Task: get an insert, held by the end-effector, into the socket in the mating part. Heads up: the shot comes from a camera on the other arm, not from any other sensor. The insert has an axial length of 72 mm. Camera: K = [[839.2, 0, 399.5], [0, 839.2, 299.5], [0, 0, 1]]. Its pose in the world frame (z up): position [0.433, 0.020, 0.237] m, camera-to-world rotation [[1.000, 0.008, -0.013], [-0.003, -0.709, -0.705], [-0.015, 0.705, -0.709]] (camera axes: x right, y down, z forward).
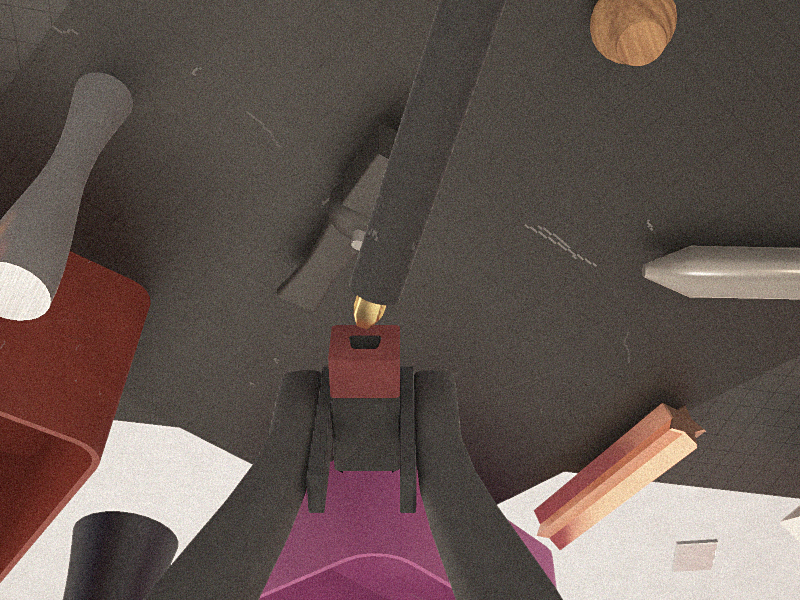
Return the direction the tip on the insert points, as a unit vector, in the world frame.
[-0.30, -0.92, 0.26]

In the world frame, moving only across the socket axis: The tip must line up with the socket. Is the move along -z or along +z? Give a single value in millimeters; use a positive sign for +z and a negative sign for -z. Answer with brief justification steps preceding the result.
Move right ≈ 0.2 mm, along [1.00, -0.01, -0.07]
Move farther from the camera ≈ -0.4 mm, along [-0.07, -0.21, -0.98]
z: 0.2 × -0.07 + -0.4 × -0.98 = 0.4 mm
Answer: 0.4

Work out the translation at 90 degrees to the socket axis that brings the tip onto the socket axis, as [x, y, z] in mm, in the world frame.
[0.2, 0.1, 0.3]

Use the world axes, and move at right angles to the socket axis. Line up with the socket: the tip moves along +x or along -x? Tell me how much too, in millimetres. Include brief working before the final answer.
Move right ≈ 0.2 mm, along [1.00, -0.01, -0.07]
Move farther from the camera ≈ -0.4 mm, along [-0.07, -0.21, -0.98]
x: 0.2 × 1.0 + -0.4 × -0.07 = 0.2 mm
Answer: +x, 0.2 mm

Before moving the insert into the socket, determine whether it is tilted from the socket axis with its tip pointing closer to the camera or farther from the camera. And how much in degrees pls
Closer, 3°

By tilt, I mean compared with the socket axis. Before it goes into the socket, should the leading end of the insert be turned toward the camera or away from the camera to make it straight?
away

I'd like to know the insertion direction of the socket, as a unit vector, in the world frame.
[0.00, -0.98, 0.21]
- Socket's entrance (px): (365, 342)
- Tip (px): (363, 325)
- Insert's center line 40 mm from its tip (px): (447, 75)
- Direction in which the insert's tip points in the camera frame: [-0.30, 0.83, 0.46]
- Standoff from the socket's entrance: 2.9 mm
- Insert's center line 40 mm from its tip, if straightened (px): (355, 66)
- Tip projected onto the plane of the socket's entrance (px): (363, 340)
